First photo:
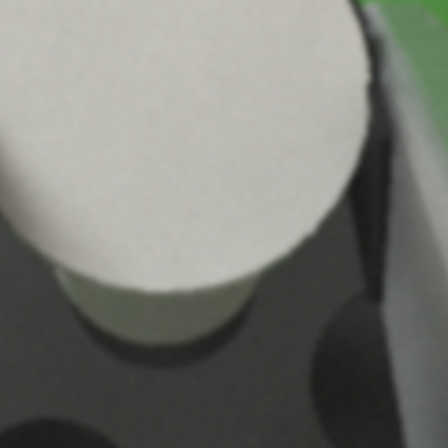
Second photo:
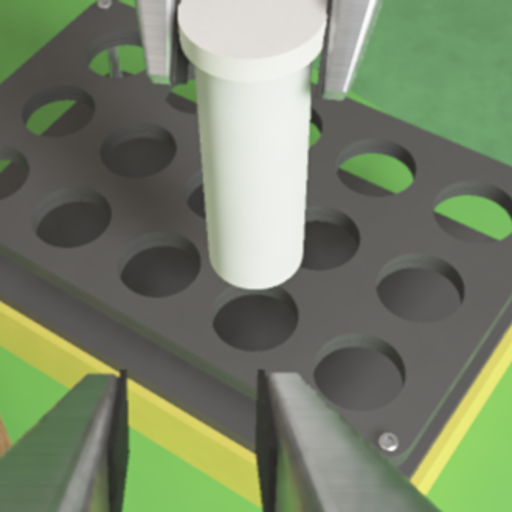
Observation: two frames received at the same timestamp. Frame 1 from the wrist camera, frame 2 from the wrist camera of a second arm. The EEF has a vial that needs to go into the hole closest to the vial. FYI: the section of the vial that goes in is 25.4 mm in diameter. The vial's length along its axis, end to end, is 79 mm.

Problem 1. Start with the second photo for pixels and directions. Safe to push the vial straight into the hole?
Yes. It's lined up and straight, so guide it straight in.
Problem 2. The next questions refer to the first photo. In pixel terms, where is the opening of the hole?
x=162, y=269
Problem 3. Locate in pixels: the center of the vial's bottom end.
x=159, y=236
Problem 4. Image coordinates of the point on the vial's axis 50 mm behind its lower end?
x=161, y=157
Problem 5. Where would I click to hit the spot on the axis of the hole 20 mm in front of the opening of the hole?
x=162, y=249
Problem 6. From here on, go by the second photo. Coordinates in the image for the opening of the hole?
x=254, y=315
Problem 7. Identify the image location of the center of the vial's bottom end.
x=255, y=253
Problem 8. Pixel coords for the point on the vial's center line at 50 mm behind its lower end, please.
x=253, y=116
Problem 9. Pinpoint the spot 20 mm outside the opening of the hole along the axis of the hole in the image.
x=254, y=274
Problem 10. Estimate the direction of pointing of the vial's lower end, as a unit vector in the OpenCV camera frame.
[0.07, 0.53, 0.85]
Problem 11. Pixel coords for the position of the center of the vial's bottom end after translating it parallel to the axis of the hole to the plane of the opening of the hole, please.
x=256, y=316
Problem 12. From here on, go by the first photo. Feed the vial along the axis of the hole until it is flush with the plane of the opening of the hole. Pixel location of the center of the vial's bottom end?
x=159, y=267
